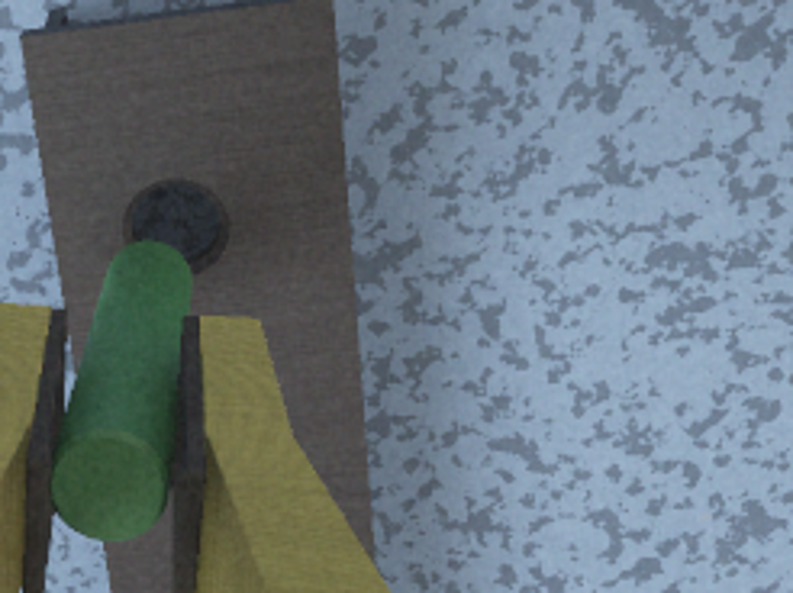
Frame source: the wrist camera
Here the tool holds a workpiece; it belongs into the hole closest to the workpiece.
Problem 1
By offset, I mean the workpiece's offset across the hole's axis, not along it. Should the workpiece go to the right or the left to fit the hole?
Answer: It should go to the right.
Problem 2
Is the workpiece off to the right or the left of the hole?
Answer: It's off to the left.
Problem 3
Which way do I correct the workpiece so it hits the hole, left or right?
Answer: right
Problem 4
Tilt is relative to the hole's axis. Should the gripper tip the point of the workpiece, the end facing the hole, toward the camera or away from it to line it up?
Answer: Toward the camera
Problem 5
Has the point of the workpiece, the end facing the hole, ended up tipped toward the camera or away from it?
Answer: Away from it
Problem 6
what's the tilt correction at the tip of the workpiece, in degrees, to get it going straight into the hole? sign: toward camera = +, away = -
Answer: +6°
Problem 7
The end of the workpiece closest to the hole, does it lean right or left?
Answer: It leans right.
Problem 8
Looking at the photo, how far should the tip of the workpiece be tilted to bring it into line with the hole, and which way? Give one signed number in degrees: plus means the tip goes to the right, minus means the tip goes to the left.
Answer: -3°
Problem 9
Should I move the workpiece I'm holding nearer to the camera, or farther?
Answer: I should move it nearer.
